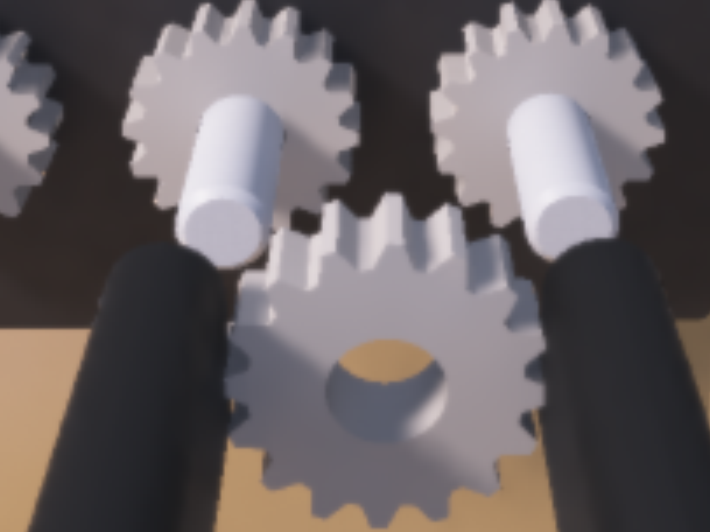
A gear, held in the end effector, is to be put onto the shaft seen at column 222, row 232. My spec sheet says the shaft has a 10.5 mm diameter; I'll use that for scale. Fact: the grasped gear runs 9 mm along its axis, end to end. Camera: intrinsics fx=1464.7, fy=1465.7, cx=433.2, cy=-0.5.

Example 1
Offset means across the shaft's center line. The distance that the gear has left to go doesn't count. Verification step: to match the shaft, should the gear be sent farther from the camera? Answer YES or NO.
YES

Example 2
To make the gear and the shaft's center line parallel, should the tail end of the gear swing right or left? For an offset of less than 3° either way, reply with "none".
none

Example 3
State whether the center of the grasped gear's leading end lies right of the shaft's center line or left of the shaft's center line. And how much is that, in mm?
right, 17.4 mm

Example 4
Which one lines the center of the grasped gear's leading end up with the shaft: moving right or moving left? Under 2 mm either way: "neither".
left
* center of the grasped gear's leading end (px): x=385, y=333
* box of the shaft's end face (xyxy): [184, 198, 260, 265]
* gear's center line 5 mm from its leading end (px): x=386, y=363
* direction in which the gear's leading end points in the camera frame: [-0.04, -0.33, 0.94]
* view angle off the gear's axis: 32°
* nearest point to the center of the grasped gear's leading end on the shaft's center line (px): x=198, y=357
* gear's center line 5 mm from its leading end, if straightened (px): x=386, y=364
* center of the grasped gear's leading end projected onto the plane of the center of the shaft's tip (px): x=384, y=211
